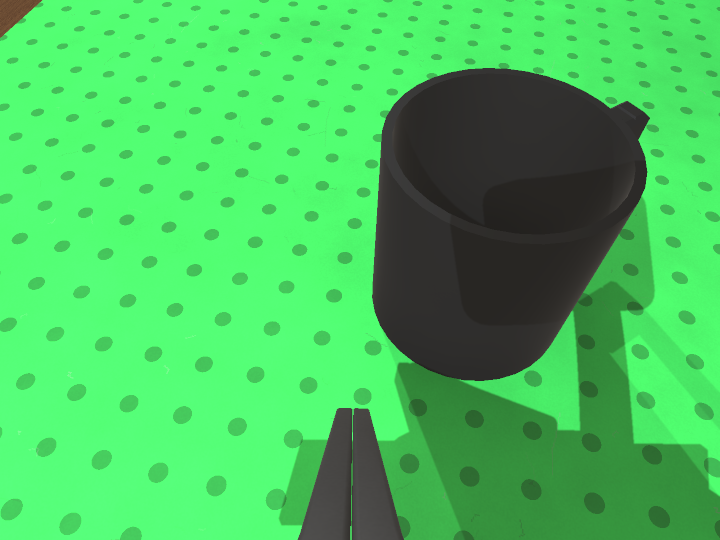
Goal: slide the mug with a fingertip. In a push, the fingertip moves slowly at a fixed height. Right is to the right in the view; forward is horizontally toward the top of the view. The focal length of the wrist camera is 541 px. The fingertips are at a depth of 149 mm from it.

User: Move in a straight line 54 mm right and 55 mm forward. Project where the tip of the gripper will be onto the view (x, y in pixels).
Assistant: [514, 258]

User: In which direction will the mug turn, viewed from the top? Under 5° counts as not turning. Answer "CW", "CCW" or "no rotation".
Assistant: CCW
